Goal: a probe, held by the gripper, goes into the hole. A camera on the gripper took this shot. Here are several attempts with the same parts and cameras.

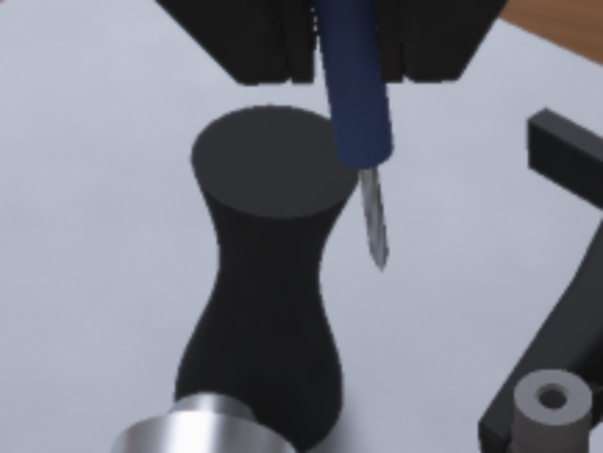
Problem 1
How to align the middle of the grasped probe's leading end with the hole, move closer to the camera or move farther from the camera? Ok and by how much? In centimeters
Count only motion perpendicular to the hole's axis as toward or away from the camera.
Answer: Closer, 1.0 cm
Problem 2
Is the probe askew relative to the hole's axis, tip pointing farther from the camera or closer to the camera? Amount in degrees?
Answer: Farther, 11 degrees
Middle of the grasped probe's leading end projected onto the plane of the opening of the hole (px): (385, 338)
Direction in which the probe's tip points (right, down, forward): [0.06, 0.73, 0.68]

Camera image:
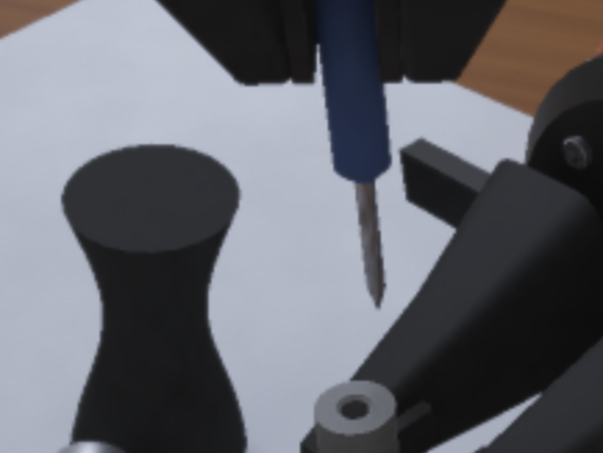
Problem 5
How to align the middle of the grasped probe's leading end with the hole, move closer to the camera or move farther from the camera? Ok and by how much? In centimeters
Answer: Closer, 0.9 cm
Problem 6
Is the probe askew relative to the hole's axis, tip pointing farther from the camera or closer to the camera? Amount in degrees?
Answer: Farther, 5 degrees
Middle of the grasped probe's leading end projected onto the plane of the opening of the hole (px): (381, 355)
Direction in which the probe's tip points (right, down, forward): [0.06, 0.84, 0.53]

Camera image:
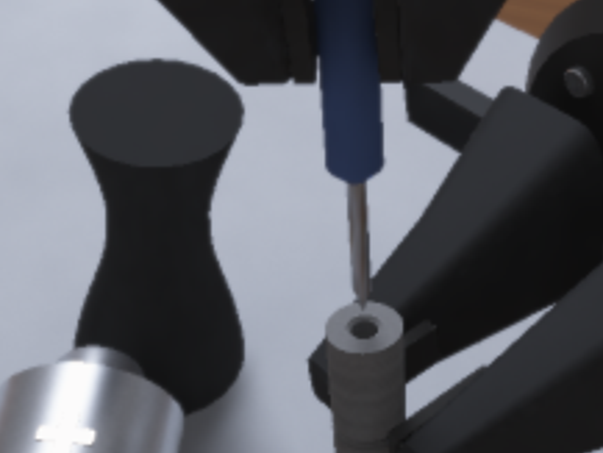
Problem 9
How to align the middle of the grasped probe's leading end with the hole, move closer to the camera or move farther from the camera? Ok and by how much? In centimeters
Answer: 0.0 cm
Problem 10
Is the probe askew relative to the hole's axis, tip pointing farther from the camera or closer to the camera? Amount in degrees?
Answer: 0 degrees
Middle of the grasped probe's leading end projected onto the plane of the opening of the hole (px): (364, 327)
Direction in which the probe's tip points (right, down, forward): [0.01, 0.85, 0.53]

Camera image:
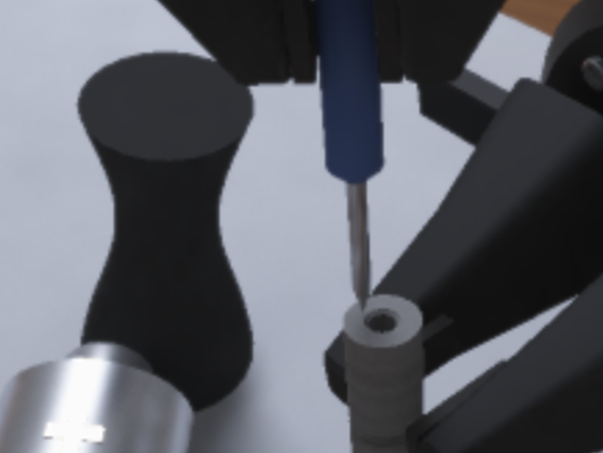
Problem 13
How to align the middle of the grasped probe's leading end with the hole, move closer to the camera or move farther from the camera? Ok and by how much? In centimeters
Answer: Closer, 0.2 cm
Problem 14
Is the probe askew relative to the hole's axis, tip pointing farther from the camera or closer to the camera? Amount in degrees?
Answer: 0 degrees
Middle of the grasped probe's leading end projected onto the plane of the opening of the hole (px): (363, 310)
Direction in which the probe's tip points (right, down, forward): [0.01, 0.85, 0.53]

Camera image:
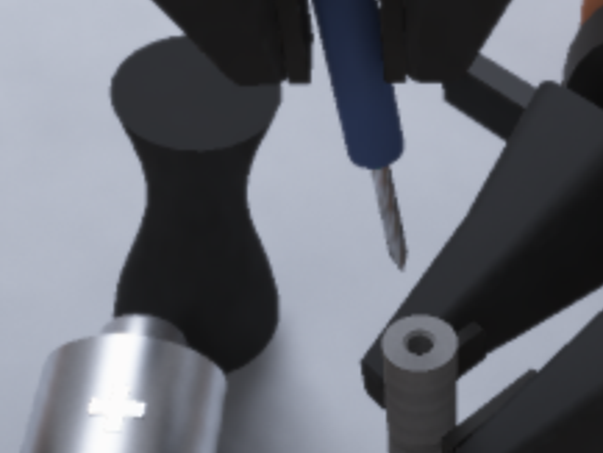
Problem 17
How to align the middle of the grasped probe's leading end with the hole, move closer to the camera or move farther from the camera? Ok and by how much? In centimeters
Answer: Closer, 0.4 cm
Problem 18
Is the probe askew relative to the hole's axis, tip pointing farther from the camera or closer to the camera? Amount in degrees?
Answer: Farther, 5 degrees
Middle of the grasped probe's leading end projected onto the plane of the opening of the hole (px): (404, 320)
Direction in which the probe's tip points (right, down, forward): [0.12, 0.73, 0.67]
